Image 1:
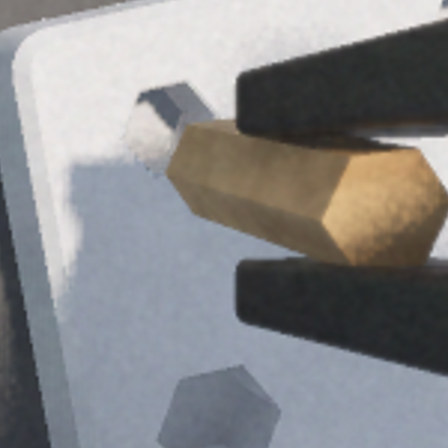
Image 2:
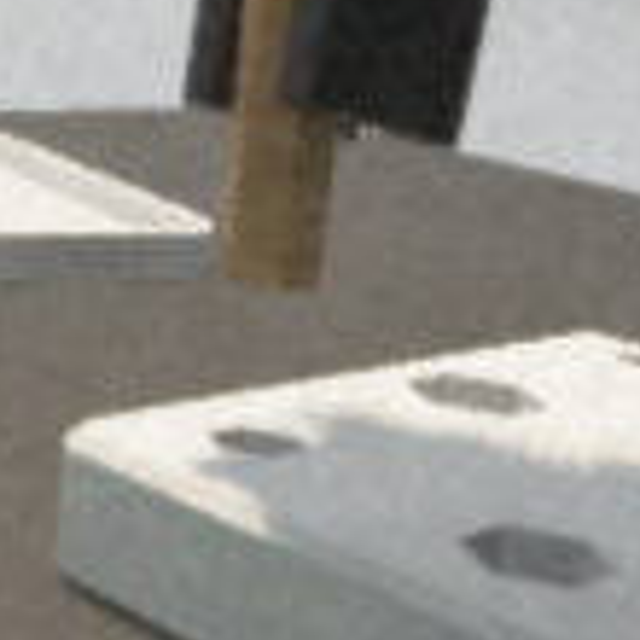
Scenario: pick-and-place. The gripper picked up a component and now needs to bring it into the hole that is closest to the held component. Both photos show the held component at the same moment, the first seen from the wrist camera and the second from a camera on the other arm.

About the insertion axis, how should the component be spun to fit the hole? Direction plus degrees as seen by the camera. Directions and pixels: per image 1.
CCW 4.6°

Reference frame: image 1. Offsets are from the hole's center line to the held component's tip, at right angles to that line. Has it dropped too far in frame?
Yes

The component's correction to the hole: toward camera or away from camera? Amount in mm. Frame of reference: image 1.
Away from camera, 2.2 mm.

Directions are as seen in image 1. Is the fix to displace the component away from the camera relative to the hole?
Yes
